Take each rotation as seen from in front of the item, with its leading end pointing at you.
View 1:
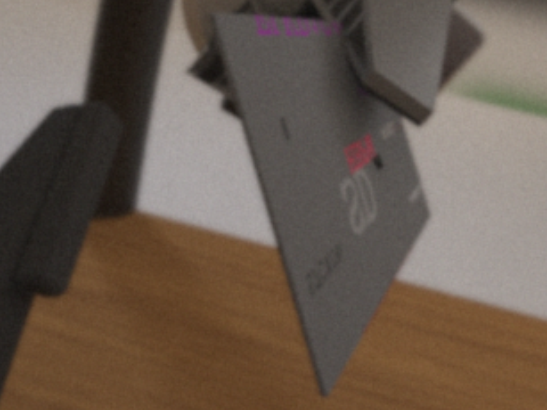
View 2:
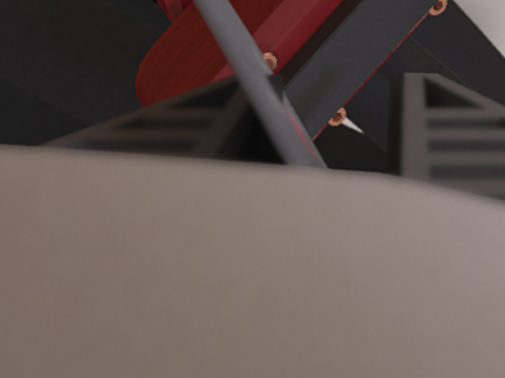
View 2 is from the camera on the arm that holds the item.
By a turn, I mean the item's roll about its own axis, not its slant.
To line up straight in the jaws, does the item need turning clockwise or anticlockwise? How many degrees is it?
30.5° anticlockwise
